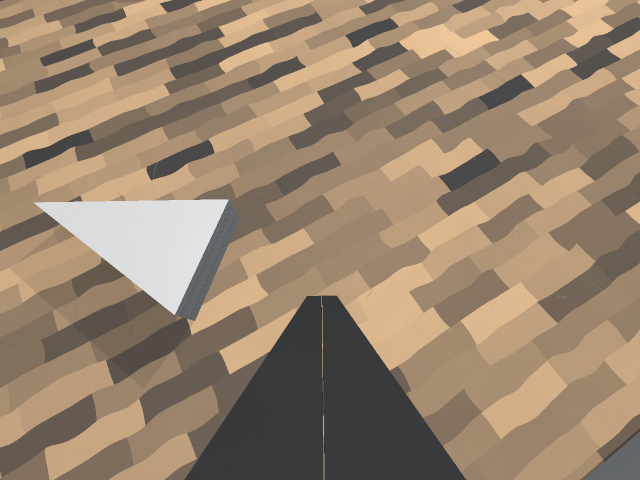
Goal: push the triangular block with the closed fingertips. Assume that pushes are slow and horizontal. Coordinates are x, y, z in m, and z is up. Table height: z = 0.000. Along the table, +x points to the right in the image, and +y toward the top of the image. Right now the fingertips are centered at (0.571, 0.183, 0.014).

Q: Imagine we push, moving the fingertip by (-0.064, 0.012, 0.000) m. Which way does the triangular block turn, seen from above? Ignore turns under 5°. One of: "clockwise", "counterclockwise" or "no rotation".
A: clockwise
